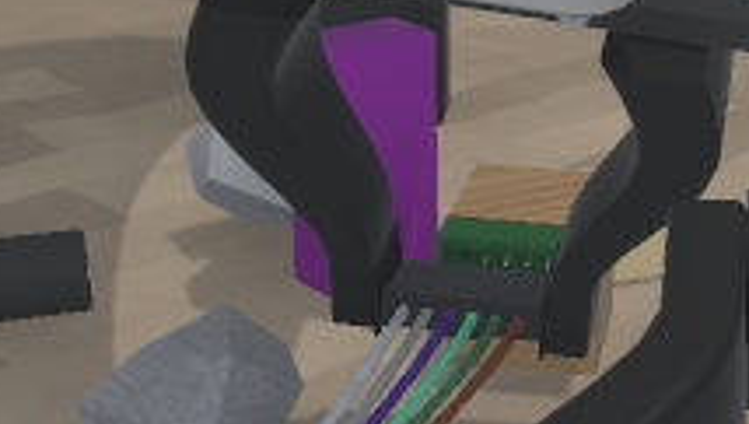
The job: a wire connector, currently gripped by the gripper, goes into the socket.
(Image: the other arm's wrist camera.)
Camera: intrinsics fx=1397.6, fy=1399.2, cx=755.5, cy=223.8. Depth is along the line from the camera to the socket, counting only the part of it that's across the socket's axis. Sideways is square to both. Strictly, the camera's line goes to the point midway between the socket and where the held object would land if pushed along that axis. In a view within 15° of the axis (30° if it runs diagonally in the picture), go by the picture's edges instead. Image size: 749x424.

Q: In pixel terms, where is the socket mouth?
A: [514, 267]
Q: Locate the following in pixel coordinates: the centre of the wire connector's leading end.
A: [478, 281]
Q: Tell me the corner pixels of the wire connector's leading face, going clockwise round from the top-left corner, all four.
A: [405, 257], [551, 273], [549, 304], [404, 289]
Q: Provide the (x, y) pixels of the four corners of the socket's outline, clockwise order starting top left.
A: [443, 245], [586, 257], [585, 289], [443, 278]
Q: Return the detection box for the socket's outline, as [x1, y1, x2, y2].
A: [443, 245, 586, 289]
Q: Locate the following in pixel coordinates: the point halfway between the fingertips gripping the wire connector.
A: [468, 316]
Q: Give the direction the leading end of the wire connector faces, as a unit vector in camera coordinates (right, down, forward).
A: [0.01, -0.37, 0.93]
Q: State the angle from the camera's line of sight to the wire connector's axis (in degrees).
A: 26.9 deg
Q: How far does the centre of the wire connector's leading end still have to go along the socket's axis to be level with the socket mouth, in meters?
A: 0.0118 m
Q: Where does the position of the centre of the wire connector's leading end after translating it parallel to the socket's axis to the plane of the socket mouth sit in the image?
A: [489, 257]
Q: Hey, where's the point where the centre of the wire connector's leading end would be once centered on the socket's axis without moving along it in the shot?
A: [504, 292]
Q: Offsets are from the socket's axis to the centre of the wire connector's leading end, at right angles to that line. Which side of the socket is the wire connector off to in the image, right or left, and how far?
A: Left, 5.4 mm
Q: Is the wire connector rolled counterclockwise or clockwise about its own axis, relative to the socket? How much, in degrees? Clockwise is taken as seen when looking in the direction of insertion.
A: Clockwise, 1.5 deg
